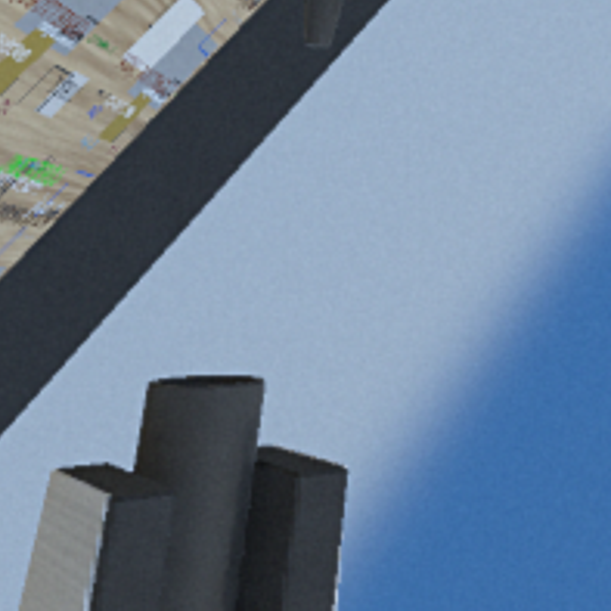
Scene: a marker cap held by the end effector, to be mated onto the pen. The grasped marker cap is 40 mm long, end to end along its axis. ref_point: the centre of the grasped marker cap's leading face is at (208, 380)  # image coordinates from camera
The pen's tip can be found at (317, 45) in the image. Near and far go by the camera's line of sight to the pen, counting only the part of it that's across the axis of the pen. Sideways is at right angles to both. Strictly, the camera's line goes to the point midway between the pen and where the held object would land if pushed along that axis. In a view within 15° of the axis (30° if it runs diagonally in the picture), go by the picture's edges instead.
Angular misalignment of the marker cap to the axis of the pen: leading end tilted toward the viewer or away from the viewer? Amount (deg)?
0°

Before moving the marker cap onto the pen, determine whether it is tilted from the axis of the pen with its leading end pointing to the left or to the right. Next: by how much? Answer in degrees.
0°

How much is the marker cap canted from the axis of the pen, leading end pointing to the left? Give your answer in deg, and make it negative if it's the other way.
0

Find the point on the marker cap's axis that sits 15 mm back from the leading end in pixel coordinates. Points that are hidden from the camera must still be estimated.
(188, 507)

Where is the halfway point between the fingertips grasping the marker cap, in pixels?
(202, 468)

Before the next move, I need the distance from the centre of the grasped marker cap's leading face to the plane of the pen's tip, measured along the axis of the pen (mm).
46

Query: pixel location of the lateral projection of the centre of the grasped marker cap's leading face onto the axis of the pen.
(273, 380)

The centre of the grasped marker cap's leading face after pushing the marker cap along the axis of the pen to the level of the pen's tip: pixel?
(258, 44)

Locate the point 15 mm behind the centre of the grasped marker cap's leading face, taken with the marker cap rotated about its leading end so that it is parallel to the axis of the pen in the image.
(188, 507)

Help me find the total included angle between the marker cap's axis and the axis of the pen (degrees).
0
